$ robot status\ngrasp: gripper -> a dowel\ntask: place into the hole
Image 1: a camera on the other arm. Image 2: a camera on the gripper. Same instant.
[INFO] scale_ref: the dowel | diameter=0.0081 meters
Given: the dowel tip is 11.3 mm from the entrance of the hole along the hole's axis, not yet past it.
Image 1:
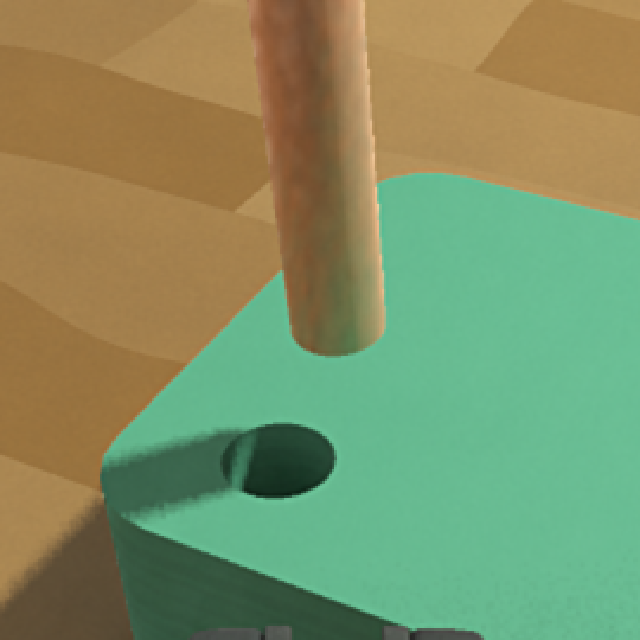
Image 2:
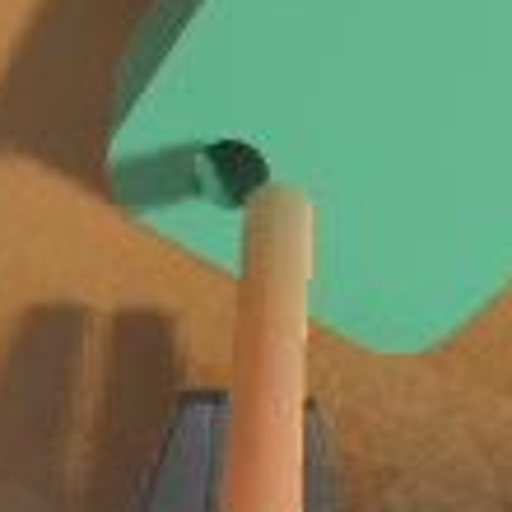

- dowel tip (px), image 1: (338, 325)
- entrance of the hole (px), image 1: (278, 460)
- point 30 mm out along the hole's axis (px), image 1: (248, 148)
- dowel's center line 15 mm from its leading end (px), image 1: (322, 168)
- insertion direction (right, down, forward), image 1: [0.04, 0.66, 0.75]
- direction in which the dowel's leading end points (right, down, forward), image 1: [0.08, 0.62, 0.78]
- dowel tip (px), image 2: (277, 210)
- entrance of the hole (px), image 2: (229, 175)
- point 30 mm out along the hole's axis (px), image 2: (224, 339)
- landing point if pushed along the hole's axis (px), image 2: (277, 153)
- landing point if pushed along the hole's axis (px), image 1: (343, 430)
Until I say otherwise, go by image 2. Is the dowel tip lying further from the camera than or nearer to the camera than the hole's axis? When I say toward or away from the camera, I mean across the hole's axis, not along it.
nearer
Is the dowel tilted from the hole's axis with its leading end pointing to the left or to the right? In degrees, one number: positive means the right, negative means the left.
2.4
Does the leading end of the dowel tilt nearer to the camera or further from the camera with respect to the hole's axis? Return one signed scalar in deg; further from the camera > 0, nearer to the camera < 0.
-2.4
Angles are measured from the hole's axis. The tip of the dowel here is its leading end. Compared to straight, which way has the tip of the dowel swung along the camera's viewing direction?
Toward the camera
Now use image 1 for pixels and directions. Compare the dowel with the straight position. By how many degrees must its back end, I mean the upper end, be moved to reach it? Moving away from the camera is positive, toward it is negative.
+2.5°
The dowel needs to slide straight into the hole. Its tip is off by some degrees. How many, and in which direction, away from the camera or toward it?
2.5 degrees, away from the camera.
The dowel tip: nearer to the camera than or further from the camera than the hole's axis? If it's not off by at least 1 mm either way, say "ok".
further
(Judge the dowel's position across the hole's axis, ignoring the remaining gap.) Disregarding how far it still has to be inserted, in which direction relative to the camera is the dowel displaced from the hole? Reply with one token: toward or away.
away
